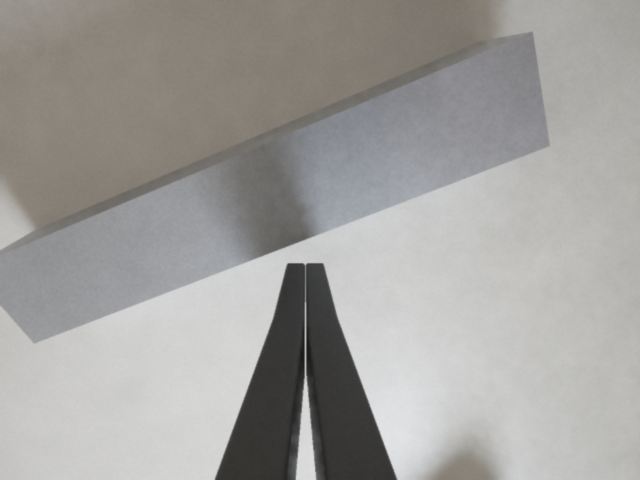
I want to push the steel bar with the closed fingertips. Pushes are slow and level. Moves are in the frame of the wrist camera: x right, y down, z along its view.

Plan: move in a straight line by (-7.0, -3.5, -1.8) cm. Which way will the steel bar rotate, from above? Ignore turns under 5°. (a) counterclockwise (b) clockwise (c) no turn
b

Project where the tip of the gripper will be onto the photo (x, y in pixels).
(28, 161)
